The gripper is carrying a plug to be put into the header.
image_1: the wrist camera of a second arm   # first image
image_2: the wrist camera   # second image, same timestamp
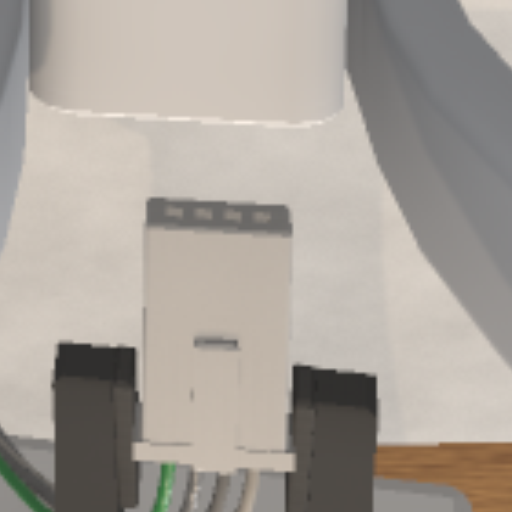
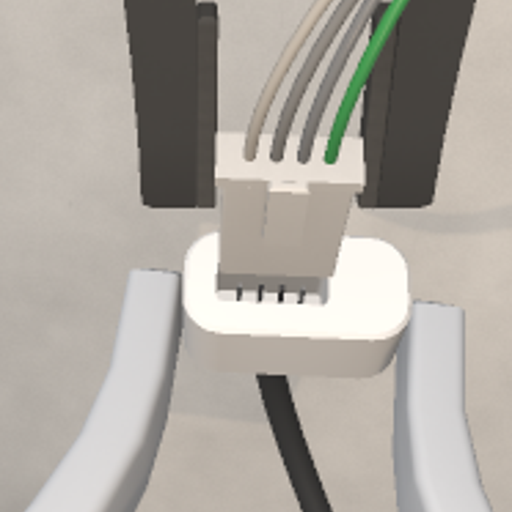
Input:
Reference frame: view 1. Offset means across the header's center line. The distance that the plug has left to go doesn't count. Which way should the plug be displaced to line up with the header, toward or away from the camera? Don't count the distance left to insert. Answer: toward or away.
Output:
away
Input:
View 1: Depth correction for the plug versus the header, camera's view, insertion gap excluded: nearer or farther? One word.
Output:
farther
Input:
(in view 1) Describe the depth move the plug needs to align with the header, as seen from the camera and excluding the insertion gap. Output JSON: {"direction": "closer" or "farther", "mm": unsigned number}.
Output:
{"direction": "farther", "mm": 2.1}
